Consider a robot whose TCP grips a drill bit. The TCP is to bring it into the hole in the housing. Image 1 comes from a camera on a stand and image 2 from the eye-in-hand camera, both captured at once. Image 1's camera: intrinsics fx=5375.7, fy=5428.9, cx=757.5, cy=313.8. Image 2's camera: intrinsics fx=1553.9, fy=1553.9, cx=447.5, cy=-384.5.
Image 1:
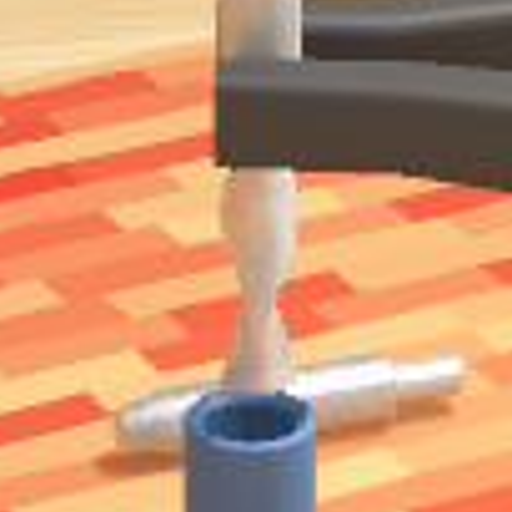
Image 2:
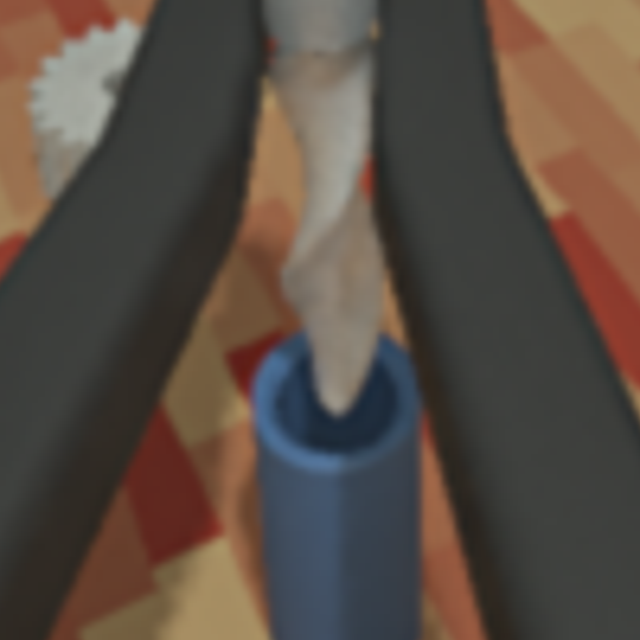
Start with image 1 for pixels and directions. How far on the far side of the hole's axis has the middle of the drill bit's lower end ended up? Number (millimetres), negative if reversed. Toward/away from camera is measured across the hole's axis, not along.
0
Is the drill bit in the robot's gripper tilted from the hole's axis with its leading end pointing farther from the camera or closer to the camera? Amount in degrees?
0°
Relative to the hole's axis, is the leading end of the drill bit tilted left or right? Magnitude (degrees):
0°
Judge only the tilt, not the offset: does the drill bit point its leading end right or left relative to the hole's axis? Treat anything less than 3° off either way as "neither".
neither
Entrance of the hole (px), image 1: (249, 415)
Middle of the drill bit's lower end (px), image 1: (256, 385)
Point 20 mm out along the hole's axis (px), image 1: (251, 263)
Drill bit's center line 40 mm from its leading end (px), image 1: (259, 74)
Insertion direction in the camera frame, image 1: [-0.05, 0.90, 0.44]
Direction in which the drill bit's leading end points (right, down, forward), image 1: [-0.05, 0.90, 0.44]
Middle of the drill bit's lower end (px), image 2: (337, 368)
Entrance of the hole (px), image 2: (336, 390)
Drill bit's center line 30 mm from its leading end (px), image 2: (326, 120)
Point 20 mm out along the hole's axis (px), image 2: (329, 234)
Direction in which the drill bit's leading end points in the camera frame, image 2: [0.00, 0.90, 0.43]
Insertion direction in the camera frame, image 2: [0.00, 0.90, 0.43]
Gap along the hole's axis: 4 mm
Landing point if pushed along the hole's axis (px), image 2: (338, 397)
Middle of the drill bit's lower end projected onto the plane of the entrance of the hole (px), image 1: (256, 415)
